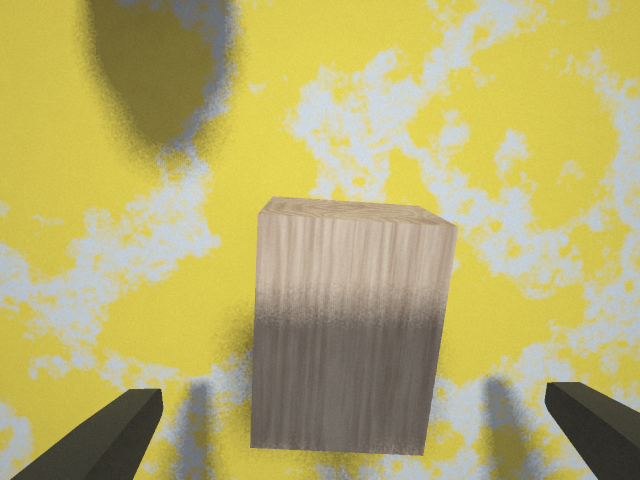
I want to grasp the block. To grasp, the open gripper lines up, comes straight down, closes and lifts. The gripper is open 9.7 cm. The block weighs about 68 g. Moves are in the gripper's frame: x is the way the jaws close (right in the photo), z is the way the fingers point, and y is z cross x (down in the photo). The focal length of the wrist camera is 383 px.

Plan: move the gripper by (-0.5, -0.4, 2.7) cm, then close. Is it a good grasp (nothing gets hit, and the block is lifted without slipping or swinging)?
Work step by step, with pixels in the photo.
Open fingertips: (177, 335) and (483, 331)
Their height above the table: 1.4 cm
Way in: clear.
The fingers overlap it by 2.1 cm from their tips.
Width at the pads: 4.9 cm
Once gripped, the pads press on it about 5° from head-on.
Weight: about 68 g
Center of mass: (342, 315), 0.8 cm horizontally from the middle of where it's gripped
The pads can hold that.
Answer: Yes
